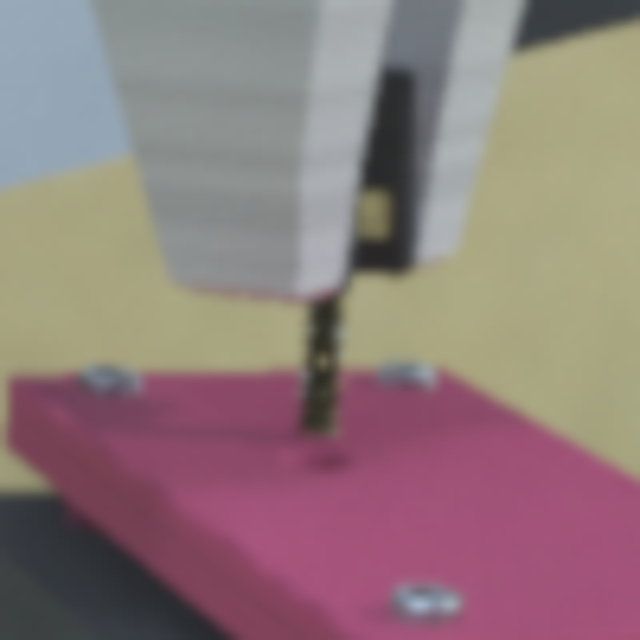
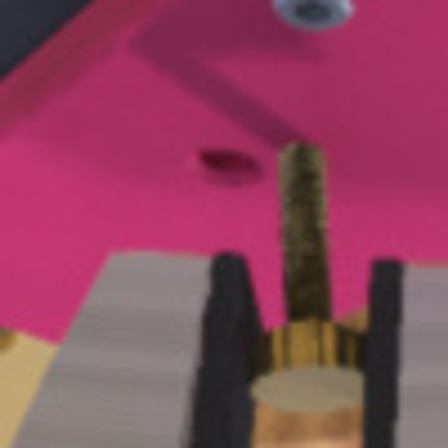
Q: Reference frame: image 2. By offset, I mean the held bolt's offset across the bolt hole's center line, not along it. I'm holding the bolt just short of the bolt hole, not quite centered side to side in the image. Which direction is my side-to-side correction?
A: Leftward.

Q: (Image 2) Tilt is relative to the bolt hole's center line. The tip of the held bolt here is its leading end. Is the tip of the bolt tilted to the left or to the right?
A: The tip is tilted to the left.

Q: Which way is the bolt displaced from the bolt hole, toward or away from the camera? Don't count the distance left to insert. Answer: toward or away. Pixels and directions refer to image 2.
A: toward

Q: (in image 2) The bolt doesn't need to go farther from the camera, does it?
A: Yes, it does.

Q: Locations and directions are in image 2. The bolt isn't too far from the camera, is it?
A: No, it isn't.

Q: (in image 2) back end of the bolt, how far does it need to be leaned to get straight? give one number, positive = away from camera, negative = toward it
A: +4.0°

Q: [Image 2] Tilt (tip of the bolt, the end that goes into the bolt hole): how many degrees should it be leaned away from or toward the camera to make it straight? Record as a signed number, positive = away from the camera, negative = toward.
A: -4.0°
